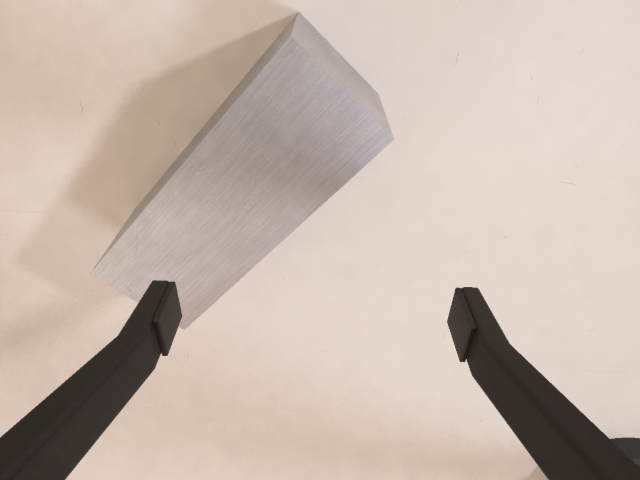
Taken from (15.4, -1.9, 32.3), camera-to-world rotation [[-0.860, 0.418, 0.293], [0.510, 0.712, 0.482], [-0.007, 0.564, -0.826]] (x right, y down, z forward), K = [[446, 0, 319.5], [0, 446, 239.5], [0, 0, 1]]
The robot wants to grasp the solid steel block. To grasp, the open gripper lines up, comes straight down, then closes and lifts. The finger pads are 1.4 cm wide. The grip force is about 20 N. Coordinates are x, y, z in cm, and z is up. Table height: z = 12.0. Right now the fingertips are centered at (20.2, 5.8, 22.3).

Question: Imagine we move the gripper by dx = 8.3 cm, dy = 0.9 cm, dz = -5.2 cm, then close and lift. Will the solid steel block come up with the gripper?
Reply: No.

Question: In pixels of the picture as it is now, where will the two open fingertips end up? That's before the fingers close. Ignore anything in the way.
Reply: (84, 303) and (260, 307)
